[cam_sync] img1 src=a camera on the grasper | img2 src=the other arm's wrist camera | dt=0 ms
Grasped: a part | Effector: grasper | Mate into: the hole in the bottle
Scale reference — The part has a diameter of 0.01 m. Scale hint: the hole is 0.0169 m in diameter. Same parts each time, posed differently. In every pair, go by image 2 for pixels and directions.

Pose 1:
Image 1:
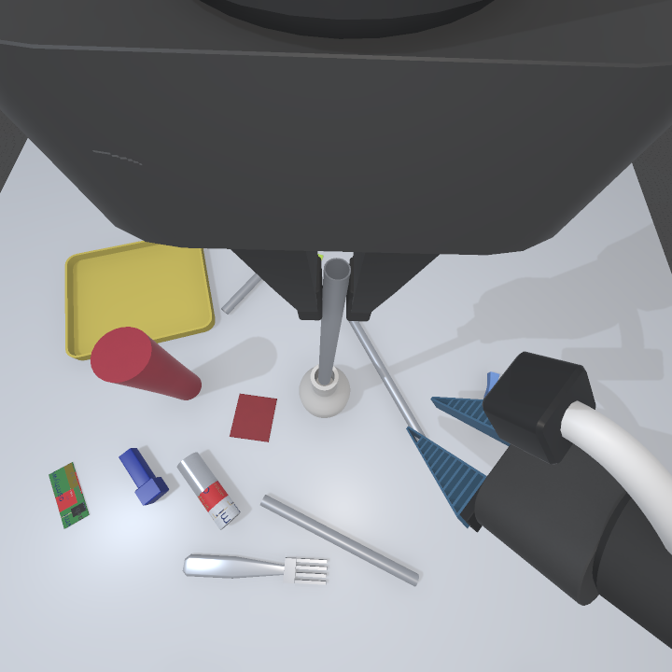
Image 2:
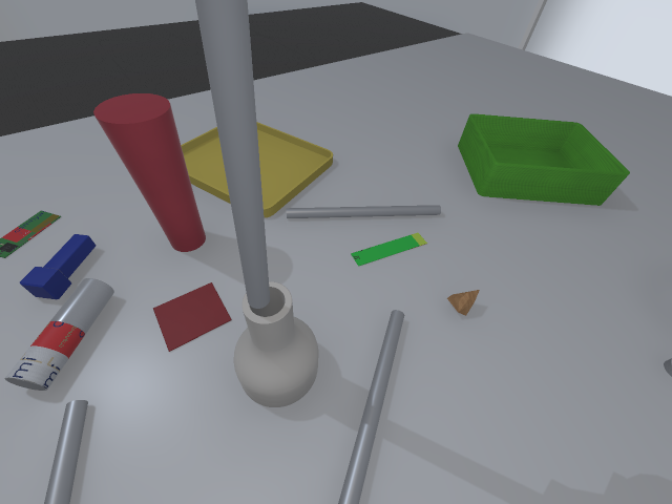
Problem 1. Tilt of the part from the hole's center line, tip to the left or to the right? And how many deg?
left, 3°
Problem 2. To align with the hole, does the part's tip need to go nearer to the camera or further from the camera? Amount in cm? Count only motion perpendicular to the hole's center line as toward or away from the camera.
further, 0.1 cm
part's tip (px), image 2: (259, 299)
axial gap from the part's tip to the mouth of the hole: 0.6 cm

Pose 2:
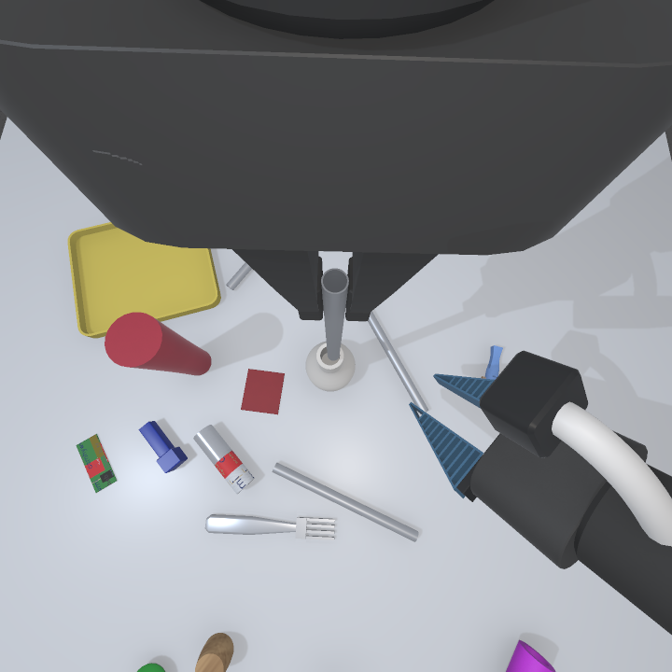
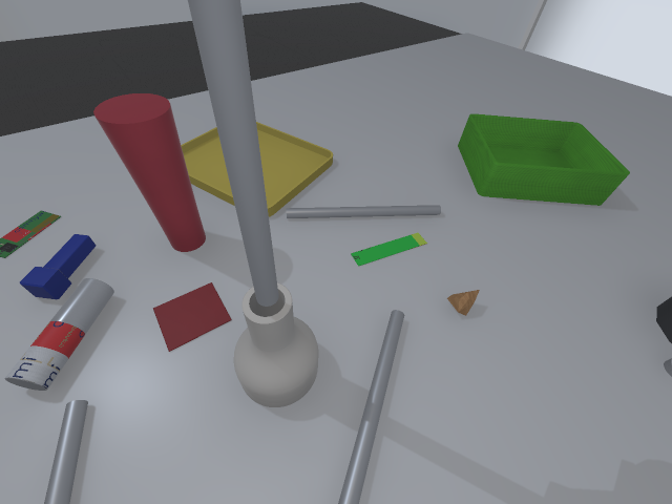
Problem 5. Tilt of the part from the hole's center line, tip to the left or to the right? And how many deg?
0°
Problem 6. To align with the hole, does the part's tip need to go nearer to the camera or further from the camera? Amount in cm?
further, 0.3 cm
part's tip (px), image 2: (267, 296)
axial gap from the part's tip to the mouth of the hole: 0.8 cm

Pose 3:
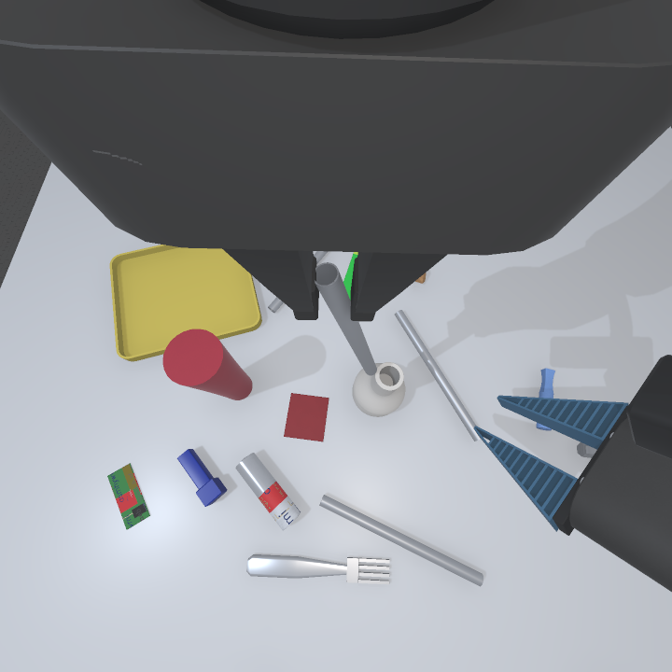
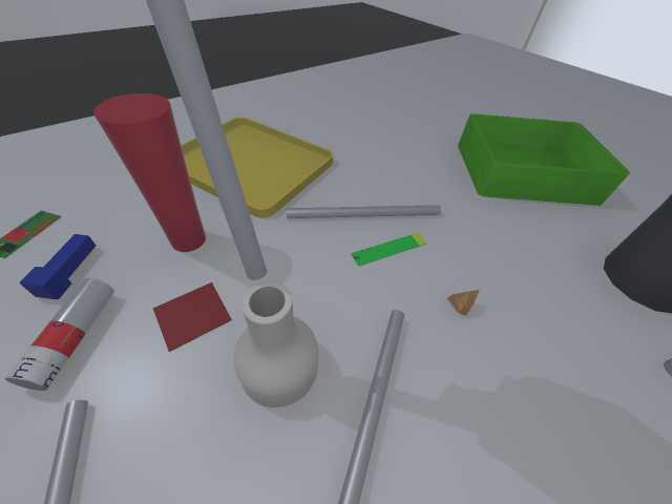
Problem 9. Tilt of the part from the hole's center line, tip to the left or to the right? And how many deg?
right, 5°
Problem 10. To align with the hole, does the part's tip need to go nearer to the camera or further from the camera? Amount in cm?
nearer, 1.6 cm
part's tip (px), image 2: (257, 273)
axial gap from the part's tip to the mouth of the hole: 0.3 cm

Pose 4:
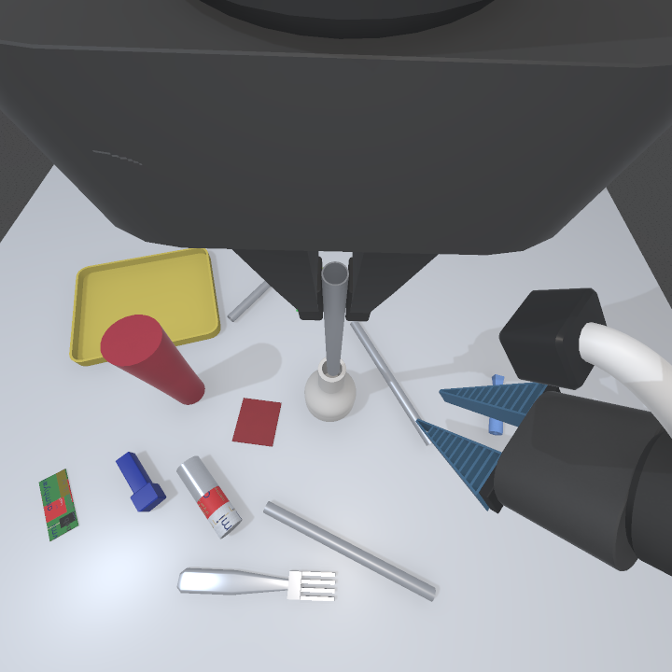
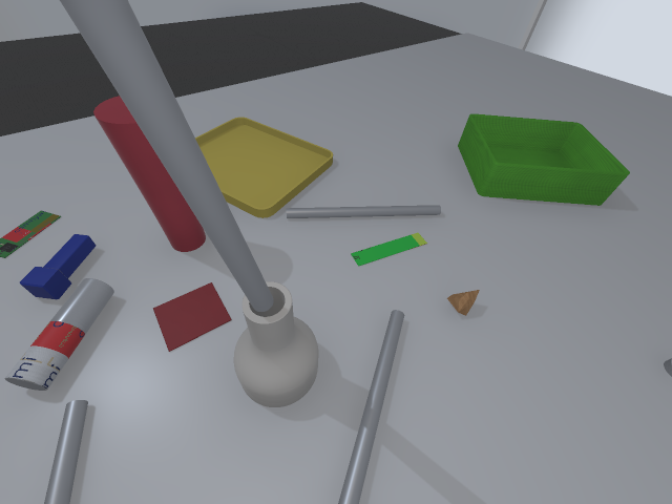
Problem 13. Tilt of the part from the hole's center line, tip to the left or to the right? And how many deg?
right, 9°
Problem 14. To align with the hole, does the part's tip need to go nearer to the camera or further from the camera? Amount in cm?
further, 0.2 cm
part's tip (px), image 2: (263, 302)
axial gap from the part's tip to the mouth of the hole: 0.3 cm

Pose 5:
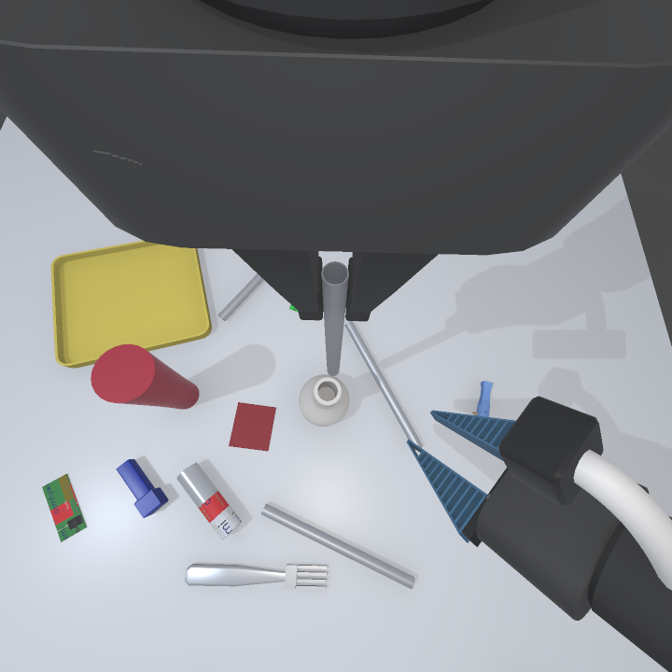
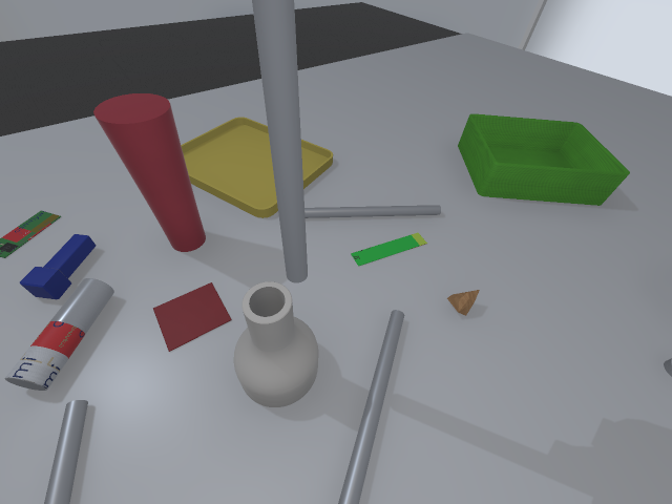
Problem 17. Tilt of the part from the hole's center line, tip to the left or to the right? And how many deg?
right, 1°
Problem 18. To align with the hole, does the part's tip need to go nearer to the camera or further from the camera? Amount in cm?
nearer, 0.5 cm
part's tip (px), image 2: (297, 274)
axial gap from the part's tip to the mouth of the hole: 1.2 cm

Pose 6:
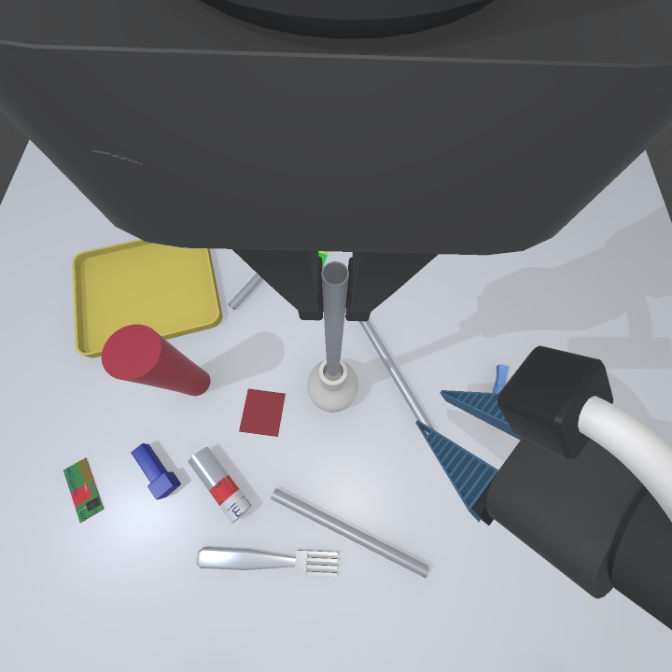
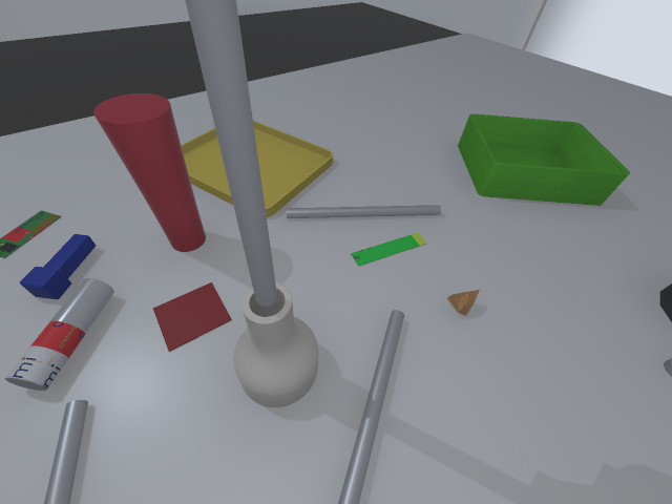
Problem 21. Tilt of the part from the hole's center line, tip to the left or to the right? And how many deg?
0°
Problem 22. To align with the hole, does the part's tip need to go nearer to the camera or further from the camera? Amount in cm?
0.0 cm
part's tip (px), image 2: (266, 297)
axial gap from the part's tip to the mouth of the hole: 0.3 cm
